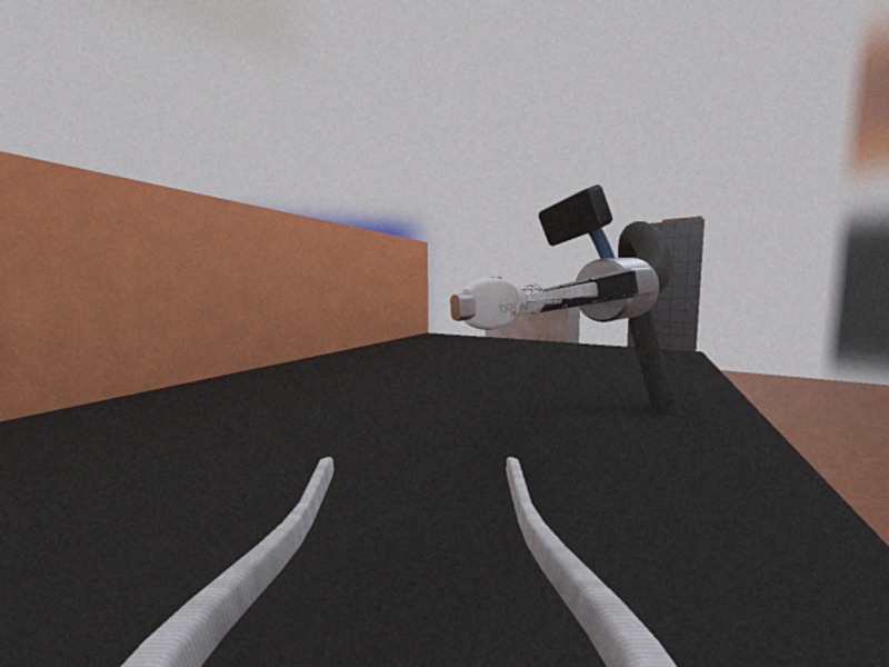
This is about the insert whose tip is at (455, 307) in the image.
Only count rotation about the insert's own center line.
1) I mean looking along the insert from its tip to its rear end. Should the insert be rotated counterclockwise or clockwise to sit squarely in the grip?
Counterclockwise
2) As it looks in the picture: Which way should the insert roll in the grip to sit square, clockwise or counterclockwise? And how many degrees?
Counterclockwise, 11°
